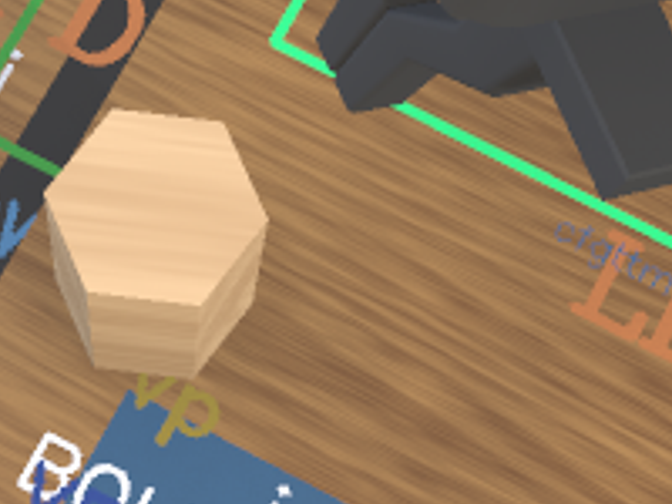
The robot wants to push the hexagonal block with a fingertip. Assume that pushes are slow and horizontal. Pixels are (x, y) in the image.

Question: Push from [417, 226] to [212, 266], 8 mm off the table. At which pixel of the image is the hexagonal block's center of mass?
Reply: [154, 251]

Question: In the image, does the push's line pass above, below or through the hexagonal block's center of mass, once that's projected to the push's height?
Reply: Through it

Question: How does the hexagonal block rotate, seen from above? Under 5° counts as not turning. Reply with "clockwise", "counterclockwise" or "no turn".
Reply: no turn
